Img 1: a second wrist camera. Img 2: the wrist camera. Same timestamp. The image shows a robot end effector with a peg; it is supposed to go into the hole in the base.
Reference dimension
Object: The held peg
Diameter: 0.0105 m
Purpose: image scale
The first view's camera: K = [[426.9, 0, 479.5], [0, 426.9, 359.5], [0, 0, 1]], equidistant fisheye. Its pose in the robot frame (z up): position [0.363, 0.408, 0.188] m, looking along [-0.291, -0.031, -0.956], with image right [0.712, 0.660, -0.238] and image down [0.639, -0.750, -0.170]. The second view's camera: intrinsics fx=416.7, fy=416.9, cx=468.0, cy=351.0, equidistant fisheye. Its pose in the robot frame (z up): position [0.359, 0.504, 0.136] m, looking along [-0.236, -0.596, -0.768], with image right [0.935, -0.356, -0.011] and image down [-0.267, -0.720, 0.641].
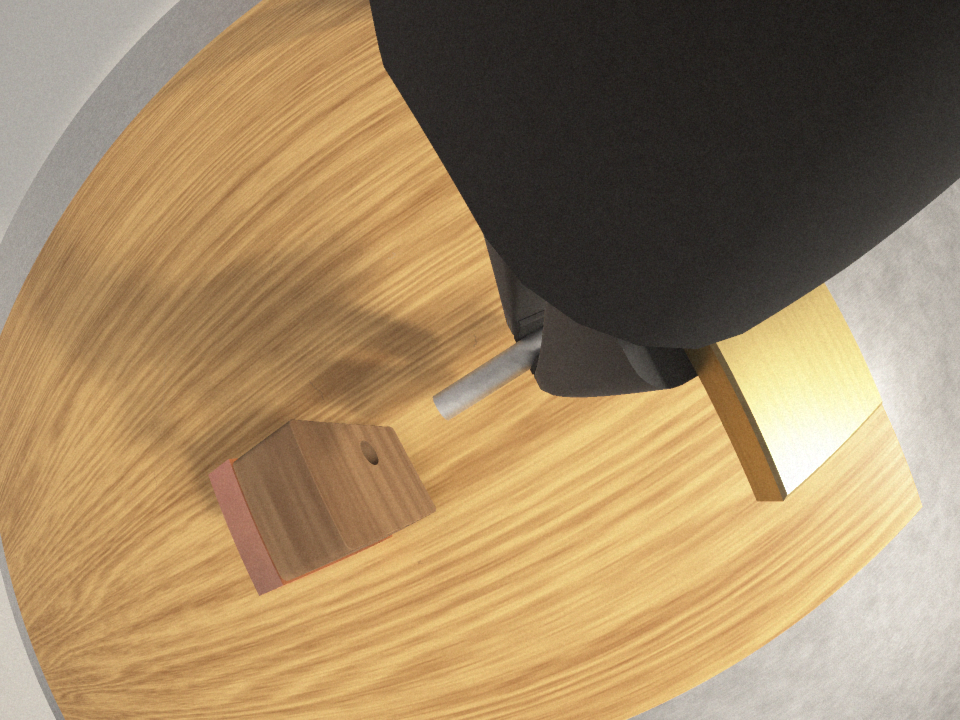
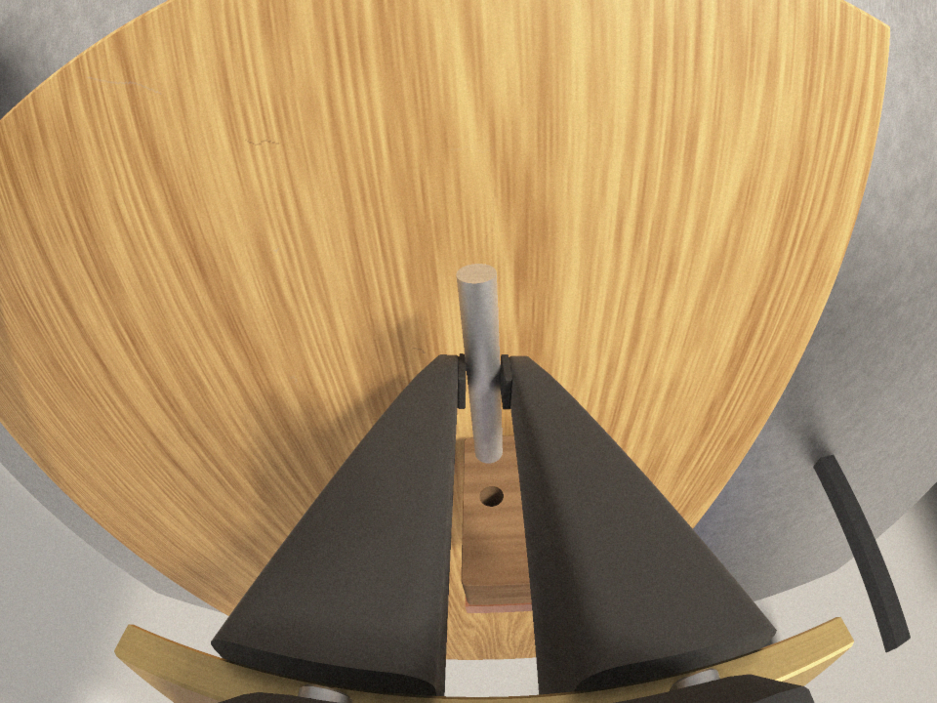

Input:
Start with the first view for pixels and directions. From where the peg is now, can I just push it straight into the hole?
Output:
Yes. It's lined up and straight, so guide it straight in.
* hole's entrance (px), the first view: (369, 452)
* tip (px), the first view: (441, 408)
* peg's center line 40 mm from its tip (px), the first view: (534, 348)
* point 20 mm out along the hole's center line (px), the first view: (410, 427)
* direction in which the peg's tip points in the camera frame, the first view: [-0.84, 0.54, 0.12]
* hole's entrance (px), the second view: (491, 496)
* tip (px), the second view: (488, 452)
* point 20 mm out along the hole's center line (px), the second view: (490, 471)
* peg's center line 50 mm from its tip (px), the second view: (482, 352)
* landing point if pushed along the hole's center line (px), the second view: (491, 496)
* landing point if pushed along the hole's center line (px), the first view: (369, 452)
